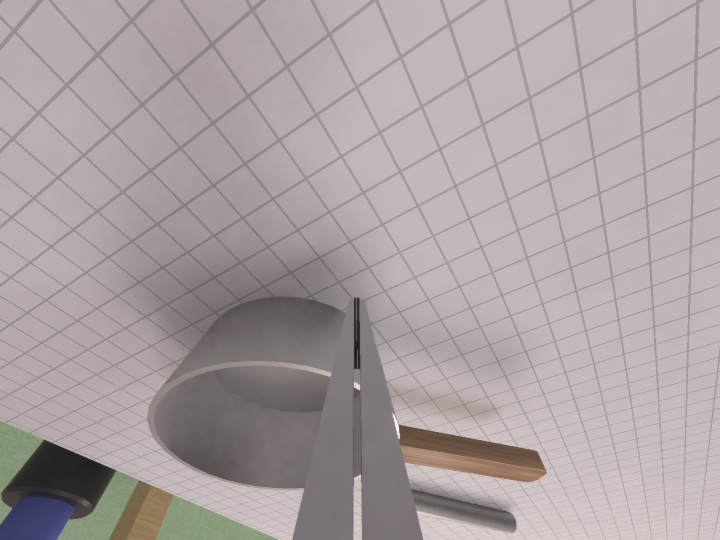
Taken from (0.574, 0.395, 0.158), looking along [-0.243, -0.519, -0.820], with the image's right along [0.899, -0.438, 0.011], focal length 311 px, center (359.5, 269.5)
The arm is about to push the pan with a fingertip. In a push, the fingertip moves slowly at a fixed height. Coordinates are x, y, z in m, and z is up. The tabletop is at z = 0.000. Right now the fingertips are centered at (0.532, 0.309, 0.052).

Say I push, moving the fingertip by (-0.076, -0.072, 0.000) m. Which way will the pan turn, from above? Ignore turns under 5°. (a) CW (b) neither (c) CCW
b
